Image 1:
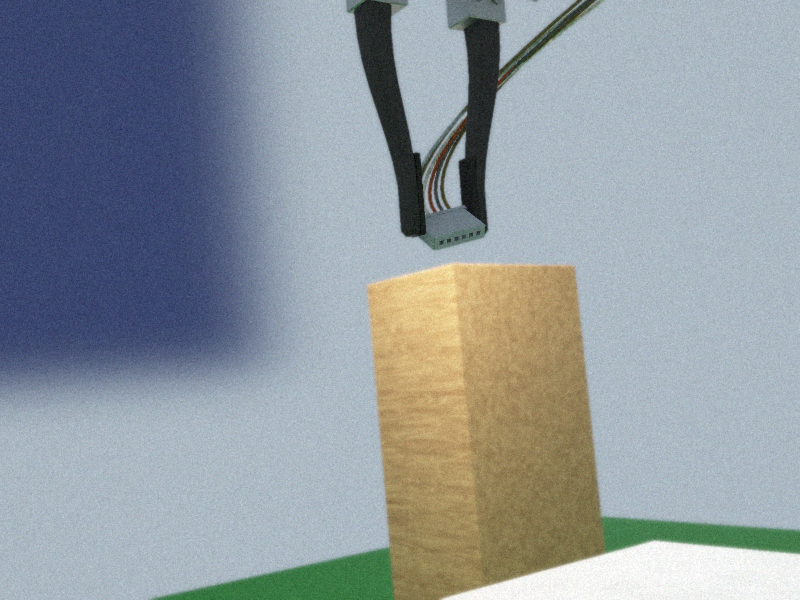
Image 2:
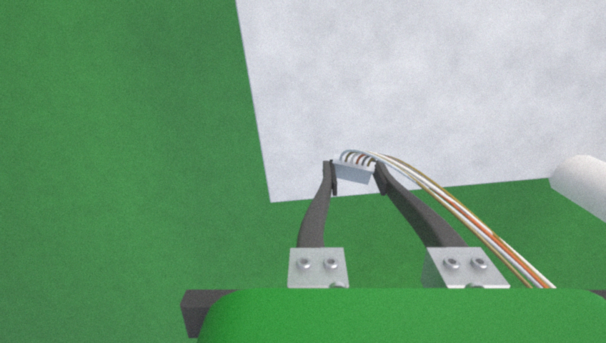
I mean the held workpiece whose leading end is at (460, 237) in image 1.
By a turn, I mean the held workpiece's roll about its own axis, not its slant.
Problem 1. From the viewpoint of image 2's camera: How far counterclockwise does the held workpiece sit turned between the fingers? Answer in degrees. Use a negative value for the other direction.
-15
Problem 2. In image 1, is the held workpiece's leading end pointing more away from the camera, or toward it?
toward
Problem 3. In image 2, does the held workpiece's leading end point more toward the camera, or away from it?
away
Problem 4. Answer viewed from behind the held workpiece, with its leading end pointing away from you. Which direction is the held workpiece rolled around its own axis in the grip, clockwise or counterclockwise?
clockwise
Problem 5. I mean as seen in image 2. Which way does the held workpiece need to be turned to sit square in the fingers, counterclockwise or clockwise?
counterclockwise
